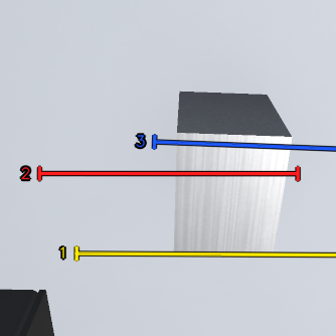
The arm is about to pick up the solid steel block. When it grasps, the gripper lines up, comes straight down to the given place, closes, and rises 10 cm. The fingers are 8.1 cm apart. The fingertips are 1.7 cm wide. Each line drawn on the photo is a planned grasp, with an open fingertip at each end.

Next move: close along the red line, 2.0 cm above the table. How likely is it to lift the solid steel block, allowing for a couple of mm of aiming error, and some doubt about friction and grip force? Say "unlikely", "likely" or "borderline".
likely
